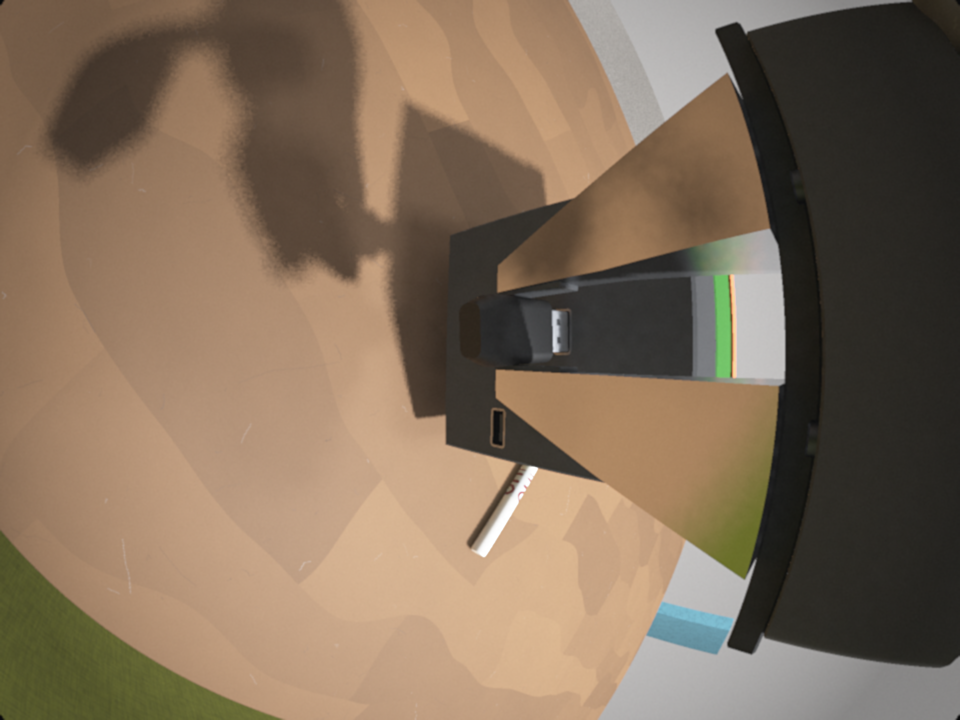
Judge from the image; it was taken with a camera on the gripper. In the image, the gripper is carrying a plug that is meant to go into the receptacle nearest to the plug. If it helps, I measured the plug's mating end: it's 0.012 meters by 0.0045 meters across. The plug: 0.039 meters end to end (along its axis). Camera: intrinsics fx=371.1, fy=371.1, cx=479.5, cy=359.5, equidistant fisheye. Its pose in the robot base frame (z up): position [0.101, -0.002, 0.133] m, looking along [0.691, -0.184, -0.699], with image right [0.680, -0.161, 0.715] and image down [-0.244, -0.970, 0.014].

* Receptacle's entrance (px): (562, 331)
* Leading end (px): (562, 331)
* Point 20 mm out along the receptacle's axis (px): (522, 326)
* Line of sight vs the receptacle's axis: 32 deg
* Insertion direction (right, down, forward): [0.70, 0.01, 0.72]
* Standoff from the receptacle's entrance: 0.5 mm
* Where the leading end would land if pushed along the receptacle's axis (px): (562, 331)
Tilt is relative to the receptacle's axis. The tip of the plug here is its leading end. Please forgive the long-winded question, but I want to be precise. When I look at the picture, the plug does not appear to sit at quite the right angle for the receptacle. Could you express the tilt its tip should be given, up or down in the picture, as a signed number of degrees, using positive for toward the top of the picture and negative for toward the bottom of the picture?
-4°
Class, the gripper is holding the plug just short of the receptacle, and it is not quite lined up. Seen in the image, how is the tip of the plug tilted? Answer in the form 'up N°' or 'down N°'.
up 4°
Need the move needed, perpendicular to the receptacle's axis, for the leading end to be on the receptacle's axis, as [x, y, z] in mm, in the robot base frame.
[0.0, 0.0, -0.2]
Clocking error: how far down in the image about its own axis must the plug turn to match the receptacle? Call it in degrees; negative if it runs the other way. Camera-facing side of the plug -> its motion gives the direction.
0
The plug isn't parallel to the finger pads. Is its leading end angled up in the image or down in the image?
Up
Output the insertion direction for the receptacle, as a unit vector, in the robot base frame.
[0.97, -0.26, 0.00]
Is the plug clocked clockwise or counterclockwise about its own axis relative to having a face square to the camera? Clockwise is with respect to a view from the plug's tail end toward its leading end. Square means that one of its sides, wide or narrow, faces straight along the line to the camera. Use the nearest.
Counterclockwise
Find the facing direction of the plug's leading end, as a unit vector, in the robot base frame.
[0.98, -0.19, 0.00]
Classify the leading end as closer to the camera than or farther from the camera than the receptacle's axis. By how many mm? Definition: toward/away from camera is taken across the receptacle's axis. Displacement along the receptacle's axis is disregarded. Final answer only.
Closer, 0.2 mm
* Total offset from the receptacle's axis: 0.2 mm
